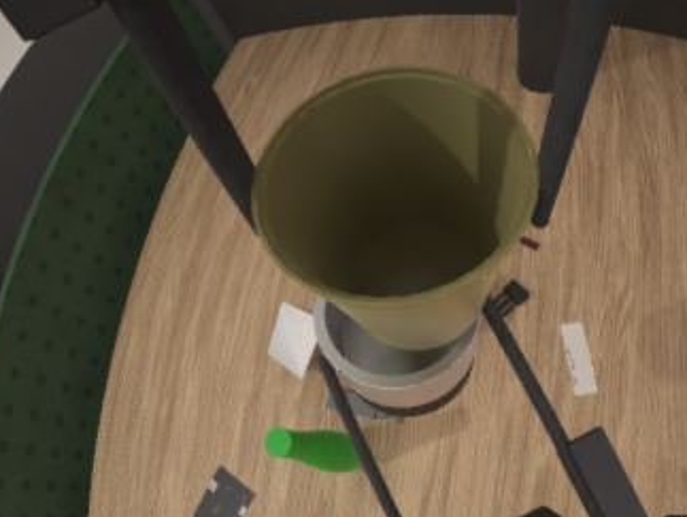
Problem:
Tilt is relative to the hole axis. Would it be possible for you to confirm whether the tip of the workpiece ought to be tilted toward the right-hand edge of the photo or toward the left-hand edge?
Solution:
It ought to be tilted toward the left-hand edge.

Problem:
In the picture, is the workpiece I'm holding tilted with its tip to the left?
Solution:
No

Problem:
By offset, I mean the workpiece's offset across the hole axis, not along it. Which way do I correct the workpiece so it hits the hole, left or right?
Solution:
left

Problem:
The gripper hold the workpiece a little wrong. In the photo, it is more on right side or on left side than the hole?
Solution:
Right side

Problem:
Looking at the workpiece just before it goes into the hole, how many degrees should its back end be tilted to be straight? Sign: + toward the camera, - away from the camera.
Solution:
-8°

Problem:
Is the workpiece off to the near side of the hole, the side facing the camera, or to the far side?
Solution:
far

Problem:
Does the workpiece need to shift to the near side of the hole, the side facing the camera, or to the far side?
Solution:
near
